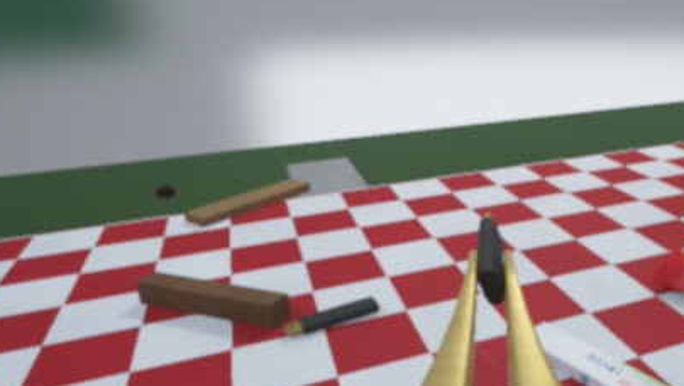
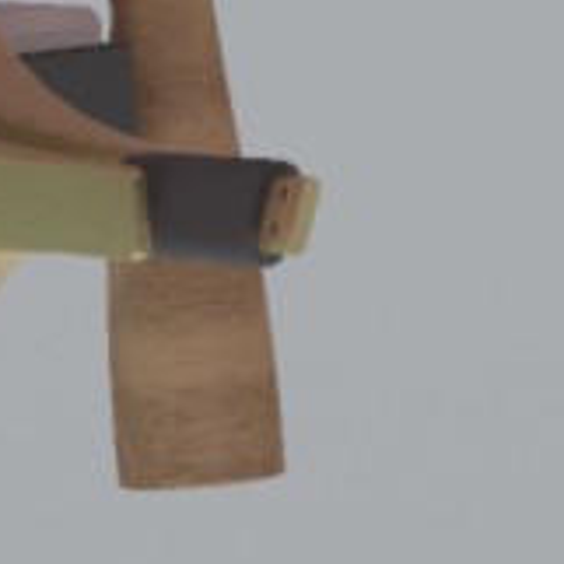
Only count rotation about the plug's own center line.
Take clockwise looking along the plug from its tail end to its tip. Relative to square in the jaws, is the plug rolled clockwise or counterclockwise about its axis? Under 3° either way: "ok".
counterclockwise
